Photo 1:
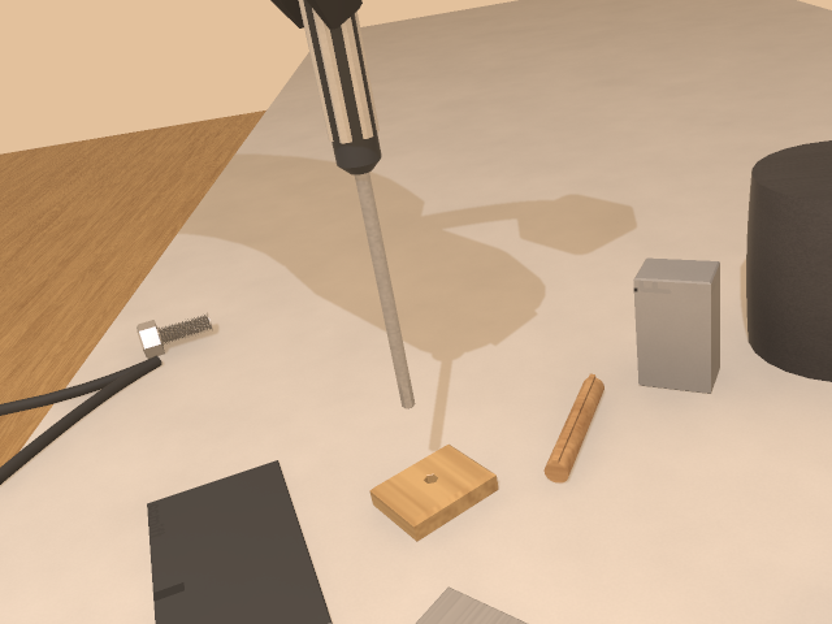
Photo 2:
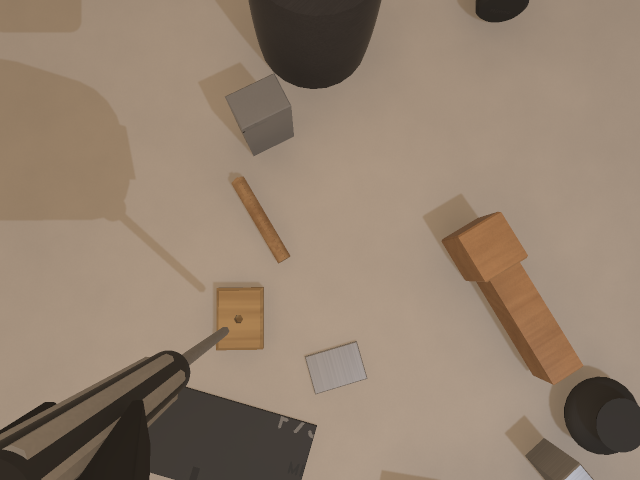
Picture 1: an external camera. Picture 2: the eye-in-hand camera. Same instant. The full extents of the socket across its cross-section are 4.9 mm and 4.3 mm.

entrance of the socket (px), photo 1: [431, 478]
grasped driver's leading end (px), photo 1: [408, 405]
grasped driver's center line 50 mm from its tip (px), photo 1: [379, 263]
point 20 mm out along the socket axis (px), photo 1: [421, 429]
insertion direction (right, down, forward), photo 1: [0.16, 0.88, 0.45]
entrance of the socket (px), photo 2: [238, 319]
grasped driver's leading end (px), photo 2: [225, 330]
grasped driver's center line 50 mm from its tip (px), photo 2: [197, 351]
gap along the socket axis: 29.8 mm
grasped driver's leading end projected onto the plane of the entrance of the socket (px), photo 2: [235, 322]
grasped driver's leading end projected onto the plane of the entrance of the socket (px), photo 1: [423, 479]
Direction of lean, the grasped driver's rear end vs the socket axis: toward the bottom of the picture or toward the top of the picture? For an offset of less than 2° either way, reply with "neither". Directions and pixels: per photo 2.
neither
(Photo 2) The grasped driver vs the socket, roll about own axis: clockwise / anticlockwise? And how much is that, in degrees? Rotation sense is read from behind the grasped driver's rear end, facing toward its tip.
Hard to tell from this view: probably between 5° clockwise and 26° anticlockwise. A closer look or another angle would help.
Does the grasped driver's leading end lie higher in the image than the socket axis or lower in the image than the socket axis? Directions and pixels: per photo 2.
lower
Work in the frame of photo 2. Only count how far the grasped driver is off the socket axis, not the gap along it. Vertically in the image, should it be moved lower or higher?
Higher
